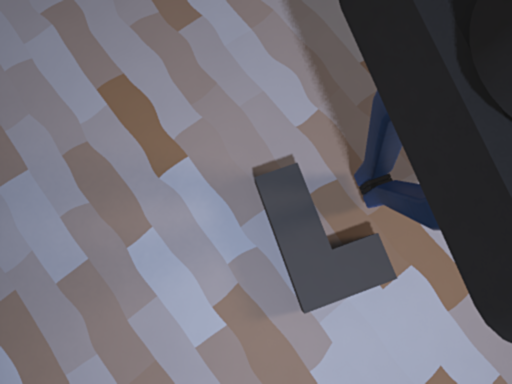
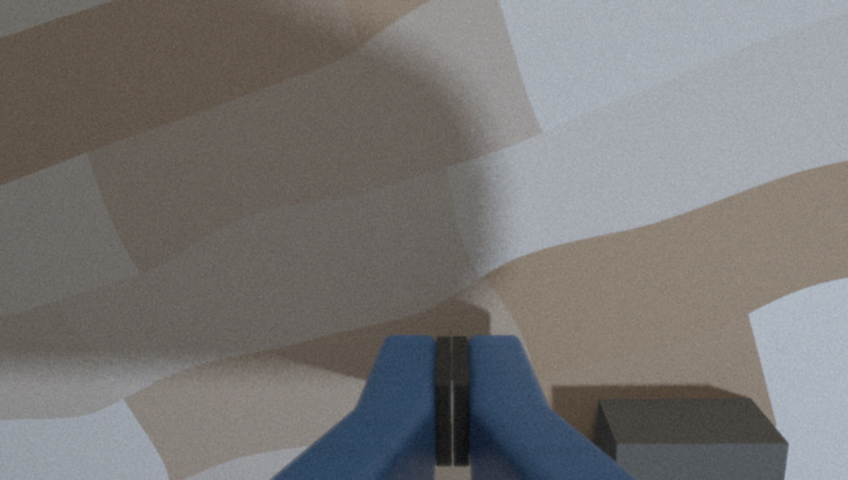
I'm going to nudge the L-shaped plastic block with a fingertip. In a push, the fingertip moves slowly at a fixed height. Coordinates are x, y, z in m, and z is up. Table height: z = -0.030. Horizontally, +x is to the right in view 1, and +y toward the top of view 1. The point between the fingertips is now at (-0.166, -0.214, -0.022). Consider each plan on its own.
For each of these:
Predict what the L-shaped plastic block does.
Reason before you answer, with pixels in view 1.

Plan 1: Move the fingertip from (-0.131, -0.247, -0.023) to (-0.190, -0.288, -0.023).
Center of mass: (315, 243)
Path: (435, 243) to (336, 318)
Looking along the push, its line passes 0.040 m left of the center of mass.
Pushing on the left turns it clockwise.
Answer: It slides, and turns clockwise by about 40° (seen from above).

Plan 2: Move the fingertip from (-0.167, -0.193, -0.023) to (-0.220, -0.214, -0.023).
Center of mass: (315, 243)
Path: (366, 155) to (280, 189)
Looking along the push, its line passes 0.037 m right of the center of mass.
Pushing on the right turns it counterclockwise.
Answer: It slides, and turns counterclockwise by about 20° (seen from above).

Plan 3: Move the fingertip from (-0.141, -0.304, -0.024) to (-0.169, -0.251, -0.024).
Center of mass: (315, 243)
Path: (426, 349) to (370, 251)
Looking along the push, its line passes 0.026 m right of the center of mass.
Pushing on the right turns it counterclockwise.
Answer: It slides, and turns counterclockwise by about 20° (seen from above).

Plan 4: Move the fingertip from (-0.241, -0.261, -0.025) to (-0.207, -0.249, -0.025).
Center of mass: (315, 243)
Path: (245, 268) to (303, 247)
The line of the push goes through the center of mass.
That leaves almost no lever to turn it.
Answer: It slides along with almost no turn.

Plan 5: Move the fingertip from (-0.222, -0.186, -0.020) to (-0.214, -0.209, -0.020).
Center of mass: (315, 243)
Path: (277, 142) to (291, 179)
The line of the push goes through the center of mass.
That leaves almost no lever to turn it.
Answer: It slides along with almost no turn.

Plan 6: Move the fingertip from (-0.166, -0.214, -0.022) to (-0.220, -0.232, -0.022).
Center of mass: (315, 243)
Path: (370, 187) to (281, 218)
Looking along the push, its line passes 0.020 m right of the center of mass.
Pushing on the right turns it counterclockwise.
Answer: It slides, and turns counterclockwise by about 30° (seen from above).

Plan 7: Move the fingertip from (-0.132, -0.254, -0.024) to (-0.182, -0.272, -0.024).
Center of mass: (315, 243)
Path: (433, 256) to (349, 288)
Looking along the push, its line passes 0.030 m left of the center of mass.
Pushing on the left turns it clockwise.
Answer: It slides, and turns clockwise by about 20° (seen from above).

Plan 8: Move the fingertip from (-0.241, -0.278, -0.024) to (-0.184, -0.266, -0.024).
Center of mass: (315, 243)
Path: (244, 299) to (345, 277)
Looking along the push, its line passes 0.023 m right of the center of mass.
Pushing on the right turns it counterclockwise.
Answer: It slides, and turns counterclockwise by about 35° (seen from above).
